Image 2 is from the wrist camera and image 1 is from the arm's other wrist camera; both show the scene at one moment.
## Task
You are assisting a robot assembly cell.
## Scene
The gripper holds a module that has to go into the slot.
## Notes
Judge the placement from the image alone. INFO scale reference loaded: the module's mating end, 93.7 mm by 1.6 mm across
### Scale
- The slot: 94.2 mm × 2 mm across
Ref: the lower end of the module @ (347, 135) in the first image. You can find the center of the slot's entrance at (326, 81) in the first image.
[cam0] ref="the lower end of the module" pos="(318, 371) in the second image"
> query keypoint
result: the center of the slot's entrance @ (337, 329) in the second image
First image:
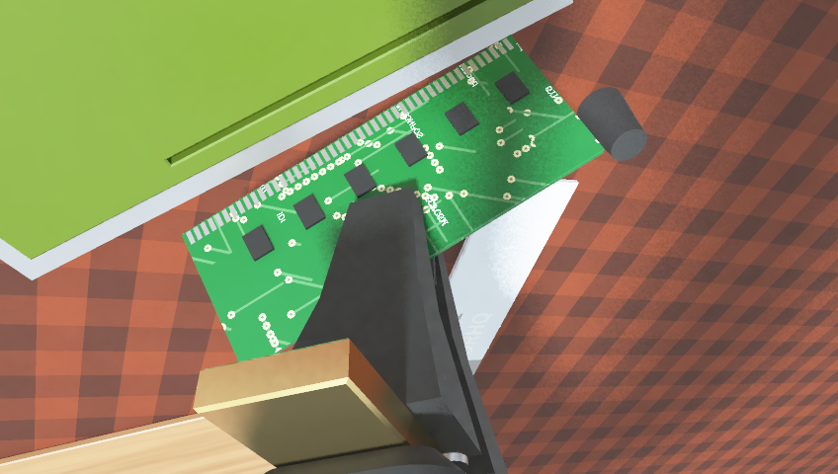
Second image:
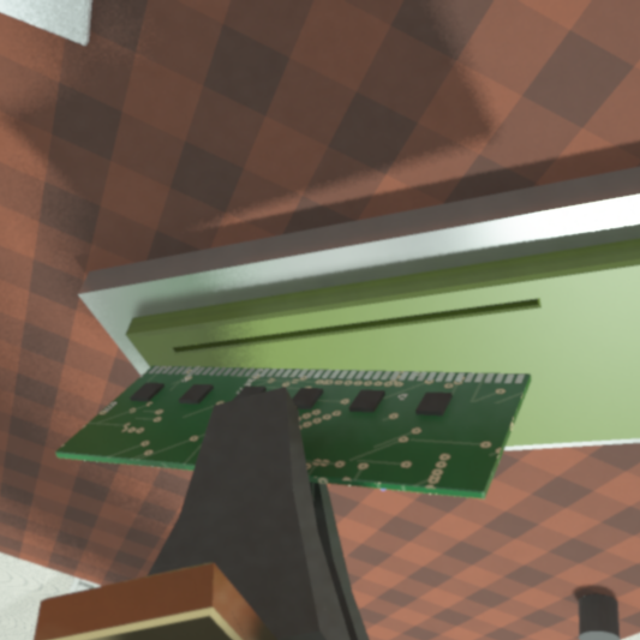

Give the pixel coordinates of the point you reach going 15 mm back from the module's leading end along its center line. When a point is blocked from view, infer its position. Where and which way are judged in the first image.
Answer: (376, 180)

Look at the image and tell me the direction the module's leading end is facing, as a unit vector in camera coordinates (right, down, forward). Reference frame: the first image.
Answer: [-0.49, -0.78, 0.39]

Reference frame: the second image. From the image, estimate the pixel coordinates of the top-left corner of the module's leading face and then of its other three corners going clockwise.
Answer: (160, 365), (518, 373), (519, 380), (161, 371)

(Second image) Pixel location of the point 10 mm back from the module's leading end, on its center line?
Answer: (300, 394)

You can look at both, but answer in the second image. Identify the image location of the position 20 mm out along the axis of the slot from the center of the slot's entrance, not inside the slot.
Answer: (324, 393)

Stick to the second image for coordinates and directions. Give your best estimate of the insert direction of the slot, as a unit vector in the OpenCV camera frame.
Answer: [0.18, -0.81, 0.55]

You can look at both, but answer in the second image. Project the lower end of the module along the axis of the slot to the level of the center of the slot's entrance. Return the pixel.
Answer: (331, 315)

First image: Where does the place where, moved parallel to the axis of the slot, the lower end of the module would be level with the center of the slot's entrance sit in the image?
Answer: (334, 95)

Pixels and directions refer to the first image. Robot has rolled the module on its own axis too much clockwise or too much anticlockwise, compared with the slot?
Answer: clockwise

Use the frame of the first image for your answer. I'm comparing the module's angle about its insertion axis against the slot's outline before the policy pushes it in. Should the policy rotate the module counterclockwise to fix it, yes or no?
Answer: Yes.

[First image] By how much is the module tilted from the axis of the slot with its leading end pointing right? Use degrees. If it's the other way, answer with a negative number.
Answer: -11

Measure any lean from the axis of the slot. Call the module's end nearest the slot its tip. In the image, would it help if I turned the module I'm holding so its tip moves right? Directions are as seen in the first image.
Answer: Yes

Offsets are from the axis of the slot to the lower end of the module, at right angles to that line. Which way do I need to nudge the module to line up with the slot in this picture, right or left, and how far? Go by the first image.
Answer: Left, 0.9 mm

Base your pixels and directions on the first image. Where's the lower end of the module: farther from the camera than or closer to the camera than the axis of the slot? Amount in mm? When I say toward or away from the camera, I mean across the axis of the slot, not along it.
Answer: Farther, 4.9 mm

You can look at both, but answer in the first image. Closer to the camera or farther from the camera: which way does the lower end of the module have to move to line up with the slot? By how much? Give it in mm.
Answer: Closer, 4.9 mm

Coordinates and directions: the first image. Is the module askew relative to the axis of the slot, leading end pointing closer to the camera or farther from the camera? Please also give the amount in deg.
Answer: Closer, 19°

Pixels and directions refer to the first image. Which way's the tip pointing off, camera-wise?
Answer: Toward the camera.
